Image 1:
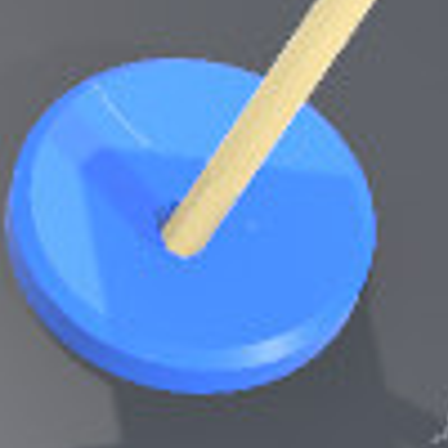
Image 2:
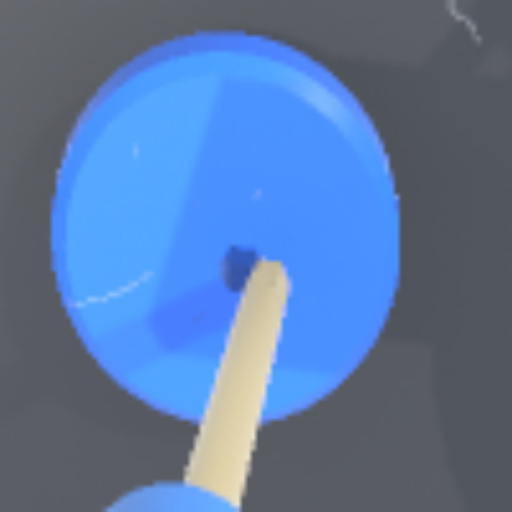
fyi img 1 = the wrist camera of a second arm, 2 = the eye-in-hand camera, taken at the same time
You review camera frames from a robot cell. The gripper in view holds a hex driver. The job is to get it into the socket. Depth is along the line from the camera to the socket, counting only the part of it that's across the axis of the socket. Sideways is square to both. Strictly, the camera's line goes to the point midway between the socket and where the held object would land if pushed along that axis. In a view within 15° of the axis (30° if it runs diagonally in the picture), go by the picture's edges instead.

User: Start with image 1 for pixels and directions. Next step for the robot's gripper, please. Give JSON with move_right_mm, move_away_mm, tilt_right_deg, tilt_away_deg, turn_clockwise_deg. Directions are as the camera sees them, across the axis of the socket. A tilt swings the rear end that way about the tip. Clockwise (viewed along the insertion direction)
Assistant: {"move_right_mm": -0.8, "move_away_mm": 2.4, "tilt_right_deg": -10, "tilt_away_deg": -12, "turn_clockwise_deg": 0}
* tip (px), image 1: (180, 243)
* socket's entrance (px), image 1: (177, 220)
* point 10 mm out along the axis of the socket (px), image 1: (198, 161)
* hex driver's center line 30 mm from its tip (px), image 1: (328, 25)
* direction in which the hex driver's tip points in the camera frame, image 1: [-0.25, 0.57, 0.78]
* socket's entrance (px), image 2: (241, 269)
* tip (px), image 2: (269, 281)
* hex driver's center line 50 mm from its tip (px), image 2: (217, 471)
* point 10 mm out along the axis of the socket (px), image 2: (241, 333)
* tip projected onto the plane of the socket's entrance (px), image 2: (269, 277)
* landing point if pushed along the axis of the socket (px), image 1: (178, 246)
